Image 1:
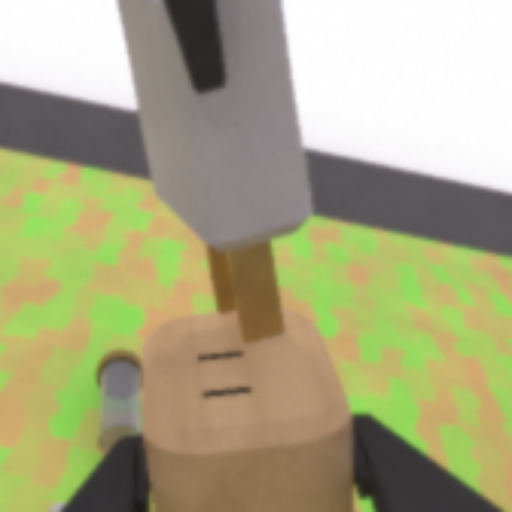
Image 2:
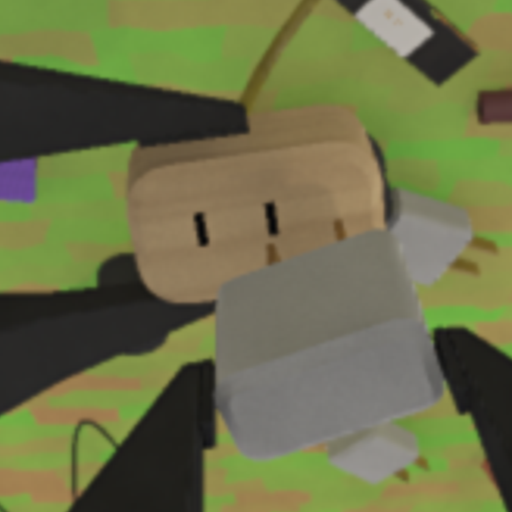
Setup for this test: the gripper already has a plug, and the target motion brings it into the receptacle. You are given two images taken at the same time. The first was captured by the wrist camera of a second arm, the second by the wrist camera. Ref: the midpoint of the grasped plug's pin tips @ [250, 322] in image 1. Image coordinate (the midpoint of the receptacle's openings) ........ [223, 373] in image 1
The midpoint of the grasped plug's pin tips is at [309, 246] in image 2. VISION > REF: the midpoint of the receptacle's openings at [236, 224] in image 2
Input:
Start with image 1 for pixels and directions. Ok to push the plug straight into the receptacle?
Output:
No. Tilt the plug's back end 5° to the right and 2° further from the camera, pivoting on its leading end. Roll it 13° clockwise, as seen from its back end. Move the plug 4.6 mm to the left and 12.5 mm nearer to the camera. Then slide it straight in.
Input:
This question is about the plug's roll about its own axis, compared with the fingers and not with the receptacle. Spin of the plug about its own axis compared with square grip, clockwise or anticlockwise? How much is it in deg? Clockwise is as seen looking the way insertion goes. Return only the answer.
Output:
13° anticlockwise
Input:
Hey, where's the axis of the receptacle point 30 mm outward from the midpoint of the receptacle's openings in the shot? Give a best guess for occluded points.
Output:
[202, 162]
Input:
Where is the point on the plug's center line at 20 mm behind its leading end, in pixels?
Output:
[227, 195]
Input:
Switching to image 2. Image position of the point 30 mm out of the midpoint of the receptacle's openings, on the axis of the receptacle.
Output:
[247, 316]
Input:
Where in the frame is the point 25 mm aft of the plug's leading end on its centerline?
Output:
[318, 312]
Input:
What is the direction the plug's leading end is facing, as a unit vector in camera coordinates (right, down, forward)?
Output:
[-0.05, -0.54, 0.84]
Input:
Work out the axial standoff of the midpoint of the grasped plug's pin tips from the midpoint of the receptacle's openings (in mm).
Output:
2.3
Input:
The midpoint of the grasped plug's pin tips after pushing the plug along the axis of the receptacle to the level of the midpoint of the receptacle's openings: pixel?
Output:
[307, 239]
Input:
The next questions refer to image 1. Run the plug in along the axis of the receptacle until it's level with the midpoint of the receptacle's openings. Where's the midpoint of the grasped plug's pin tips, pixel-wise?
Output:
[251, 337]
